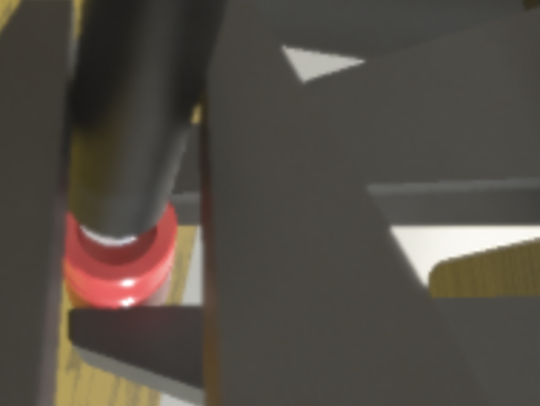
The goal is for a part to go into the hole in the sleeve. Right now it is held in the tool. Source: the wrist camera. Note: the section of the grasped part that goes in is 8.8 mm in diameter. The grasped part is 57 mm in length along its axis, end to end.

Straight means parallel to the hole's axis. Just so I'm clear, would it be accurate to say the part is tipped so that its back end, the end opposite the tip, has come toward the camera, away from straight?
No

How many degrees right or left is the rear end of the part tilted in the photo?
5° right.

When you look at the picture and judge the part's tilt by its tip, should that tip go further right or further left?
The tip should go further right.

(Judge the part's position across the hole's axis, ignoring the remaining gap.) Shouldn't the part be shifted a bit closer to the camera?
No

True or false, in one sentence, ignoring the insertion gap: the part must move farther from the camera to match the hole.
True, it must move farther from the camera.
